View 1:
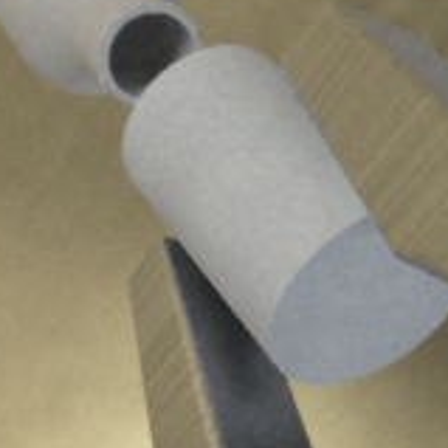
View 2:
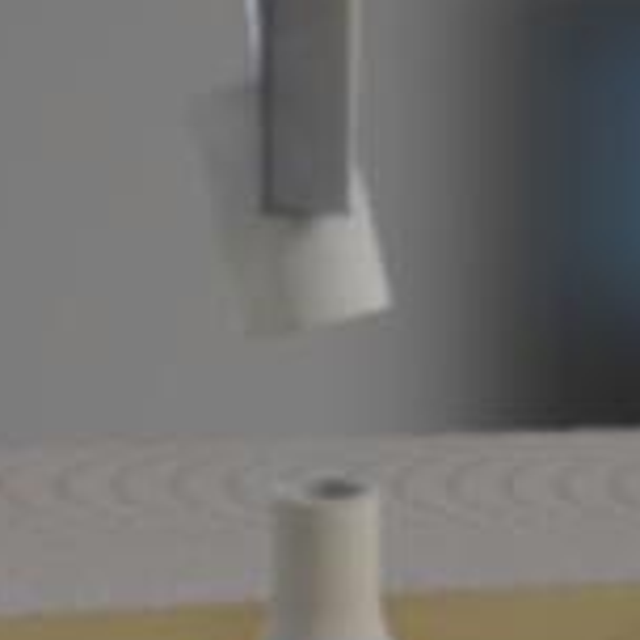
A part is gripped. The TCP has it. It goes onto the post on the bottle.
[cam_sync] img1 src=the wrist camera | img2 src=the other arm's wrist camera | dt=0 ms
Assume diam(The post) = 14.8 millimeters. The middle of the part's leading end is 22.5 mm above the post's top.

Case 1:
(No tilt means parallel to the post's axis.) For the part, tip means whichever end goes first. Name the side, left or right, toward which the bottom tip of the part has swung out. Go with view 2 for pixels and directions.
right

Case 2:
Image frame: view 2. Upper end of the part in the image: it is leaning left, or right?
left

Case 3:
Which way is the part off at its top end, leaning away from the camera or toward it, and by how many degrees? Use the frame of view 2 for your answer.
Away from the camera, 5.4°

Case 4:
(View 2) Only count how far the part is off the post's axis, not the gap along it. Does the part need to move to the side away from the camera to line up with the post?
No

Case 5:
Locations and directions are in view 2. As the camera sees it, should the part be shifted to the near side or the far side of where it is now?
the near side

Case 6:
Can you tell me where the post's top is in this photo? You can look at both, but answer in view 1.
(150, 56)

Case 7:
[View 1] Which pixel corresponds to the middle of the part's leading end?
(204, 127)

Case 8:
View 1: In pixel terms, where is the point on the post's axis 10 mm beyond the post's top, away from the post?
(173, 74)

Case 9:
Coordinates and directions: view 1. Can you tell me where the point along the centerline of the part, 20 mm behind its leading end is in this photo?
(299, 223)

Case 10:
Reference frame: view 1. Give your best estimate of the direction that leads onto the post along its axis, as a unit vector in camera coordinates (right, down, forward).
[-0.14, -0.41, 0.90]

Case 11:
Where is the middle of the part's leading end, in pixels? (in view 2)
(315, 321)

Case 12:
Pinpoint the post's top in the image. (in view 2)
(325, 489)

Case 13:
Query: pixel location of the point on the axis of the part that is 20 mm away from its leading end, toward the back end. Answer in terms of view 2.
(279, 172)

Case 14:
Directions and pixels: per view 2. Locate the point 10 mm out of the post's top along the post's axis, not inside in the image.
(325, 417)

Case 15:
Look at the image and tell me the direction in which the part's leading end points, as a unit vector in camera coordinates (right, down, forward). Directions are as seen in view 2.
[0.21, 0.96, 0.18]

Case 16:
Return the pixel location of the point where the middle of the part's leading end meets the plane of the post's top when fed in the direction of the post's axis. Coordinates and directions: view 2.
(315, 484)

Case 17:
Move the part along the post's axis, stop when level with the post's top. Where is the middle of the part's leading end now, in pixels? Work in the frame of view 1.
(149, 77)
